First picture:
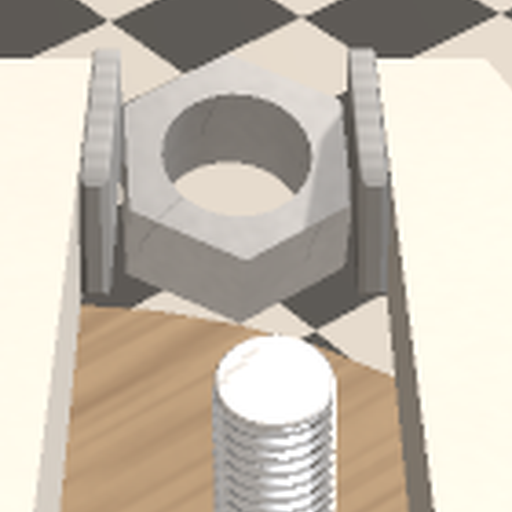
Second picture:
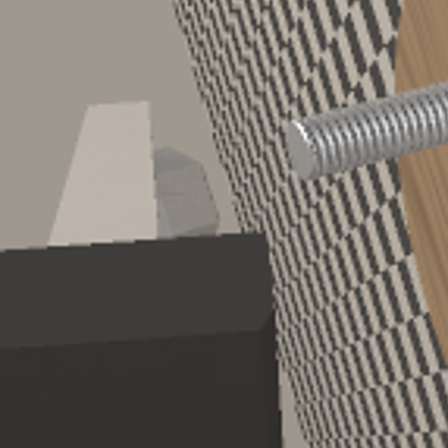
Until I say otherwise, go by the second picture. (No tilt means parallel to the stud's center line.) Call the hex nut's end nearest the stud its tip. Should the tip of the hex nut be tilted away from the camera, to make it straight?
No

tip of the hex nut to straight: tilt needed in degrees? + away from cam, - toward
-9°

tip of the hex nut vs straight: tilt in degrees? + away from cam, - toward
+9°

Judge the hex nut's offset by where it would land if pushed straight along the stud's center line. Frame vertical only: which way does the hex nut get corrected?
Toward the top

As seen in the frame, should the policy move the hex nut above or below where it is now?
Above
